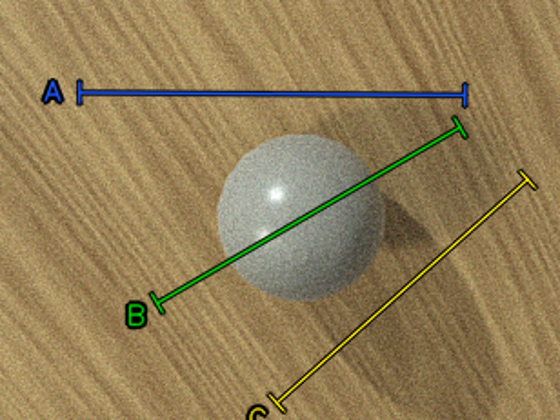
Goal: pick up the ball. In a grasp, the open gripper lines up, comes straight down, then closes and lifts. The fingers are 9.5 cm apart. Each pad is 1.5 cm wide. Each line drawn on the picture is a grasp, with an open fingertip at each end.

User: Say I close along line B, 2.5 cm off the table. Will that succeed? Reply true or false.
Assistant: true
